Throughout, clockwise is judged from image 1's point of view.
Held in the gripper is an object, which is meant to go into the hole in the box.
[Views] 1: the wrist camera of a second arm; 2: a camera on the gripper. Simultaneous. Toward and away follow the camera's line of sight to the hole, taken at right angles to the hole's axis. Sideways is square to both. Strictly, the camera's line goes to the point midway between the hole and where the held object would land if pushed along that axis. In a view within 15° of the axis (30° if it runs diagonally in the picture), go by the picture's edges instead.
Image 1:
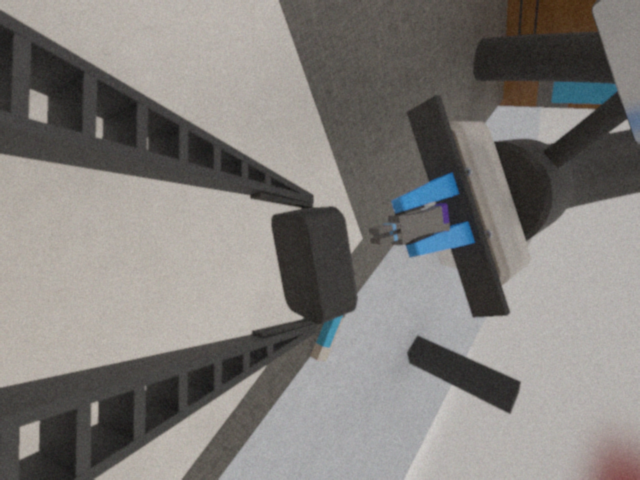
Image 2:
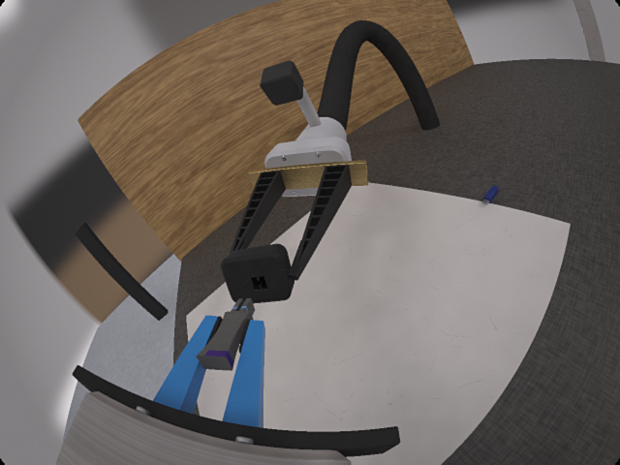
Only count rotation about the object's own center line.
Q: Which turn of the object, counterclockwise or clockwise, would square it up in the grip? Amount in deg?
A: counterclockwise, 11.8 degrees
